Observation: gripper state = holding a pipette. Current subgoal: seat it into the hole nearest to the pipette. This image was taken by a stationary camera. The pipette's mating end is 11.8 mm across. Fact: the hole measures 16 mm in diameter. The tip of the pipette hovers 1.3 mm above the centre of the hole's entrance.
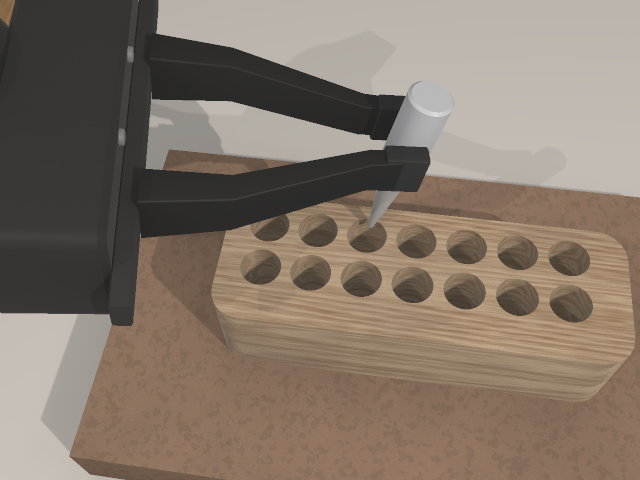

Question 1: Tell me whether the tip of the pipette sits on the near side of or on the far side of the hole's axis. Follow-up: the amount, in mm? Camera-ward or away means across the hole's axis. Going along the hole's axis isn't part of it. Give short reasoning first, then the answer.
Leading end at (370, 225), hole at (366, 235)
Gap along the axis ≈ 1.3 mm
Pushed straight in, it lands at (370, 226)
Its miss has a component of 9.0 px to the far side
Scale that way ≈ 2.09 px/mm
Offset = 9.0 / 2.09 = 4.3 mm
So: Far side, 4.3 mm
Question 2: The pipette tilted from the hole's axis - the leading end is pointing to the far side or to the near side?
Near side
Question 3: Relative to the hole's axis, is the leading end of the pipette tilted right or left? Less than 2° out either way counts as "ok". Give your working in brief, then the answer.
Leading end at (370, 225)
50 mm back along its center line: (409, 144)
If it were straight, that would be at (376, 145)
The difference has a component of 32.7 px right
At about 2.92 px/mm, that's 32.7 / 2.92 = 11.2 mm
Its upper end leans asin(11.2 / 50) = 13° that way, so its leading end points left
So: Left
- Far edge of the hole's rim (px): (368, 219)
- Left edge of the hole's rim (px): (346, 234)
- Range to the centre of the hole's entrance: 28.9 cm
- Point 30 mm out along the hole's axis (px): (369, 191)
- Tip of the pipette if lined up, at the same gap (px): (366, 233)
